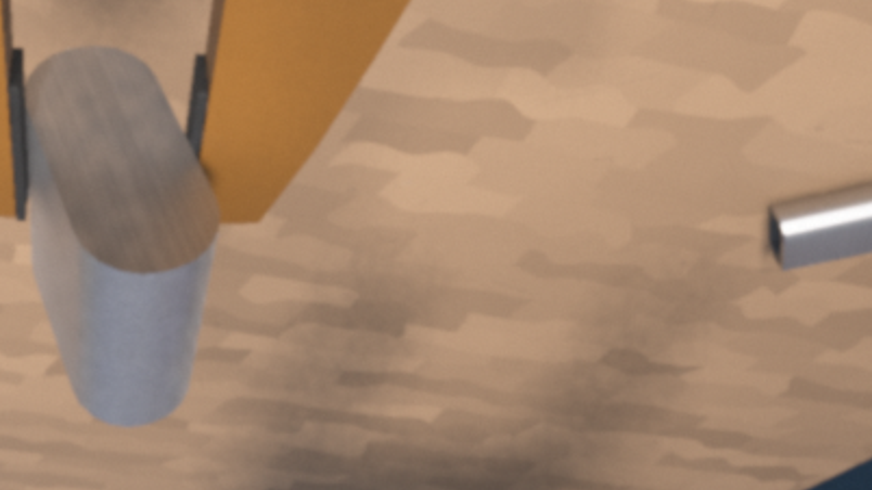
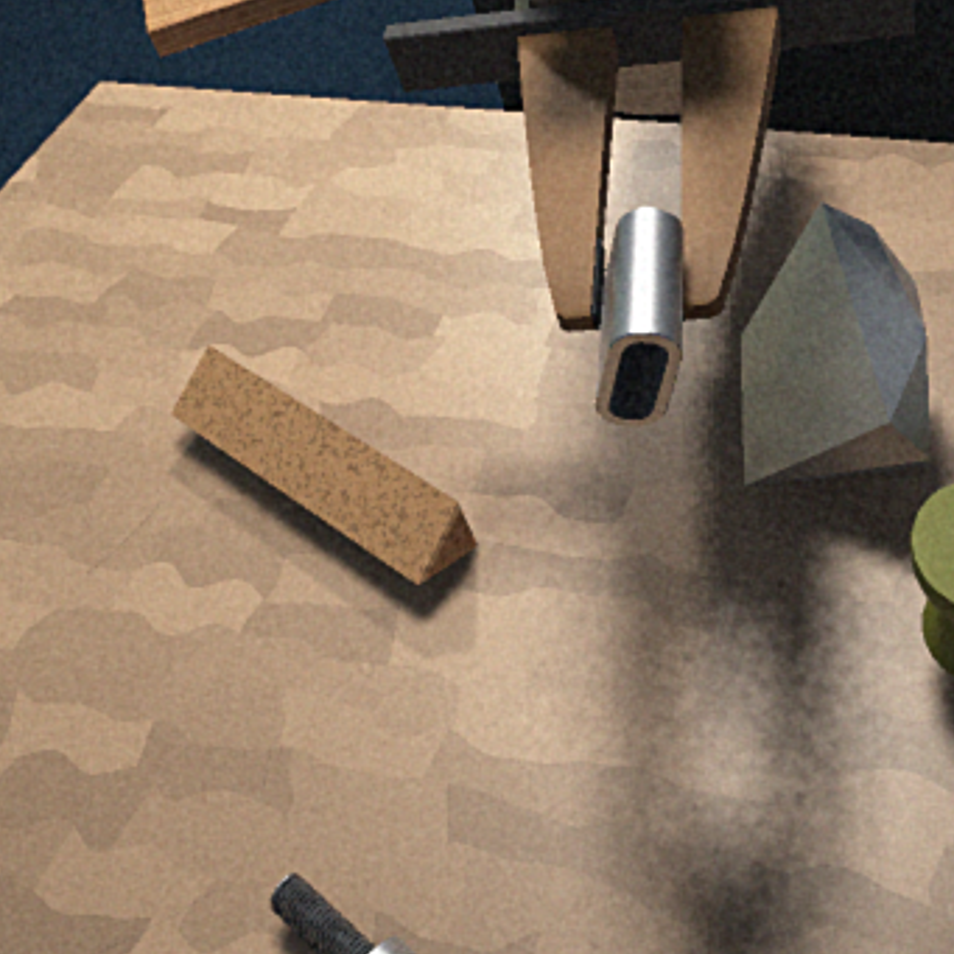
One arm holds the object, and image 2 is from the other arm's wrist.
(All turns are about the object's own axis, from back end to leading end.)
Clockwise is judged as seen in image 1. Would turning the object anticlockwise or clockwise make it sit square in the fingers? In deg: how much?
clockwise, 19.2°

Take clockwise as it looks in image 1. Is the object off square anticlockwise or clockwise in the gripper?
anticlockwise
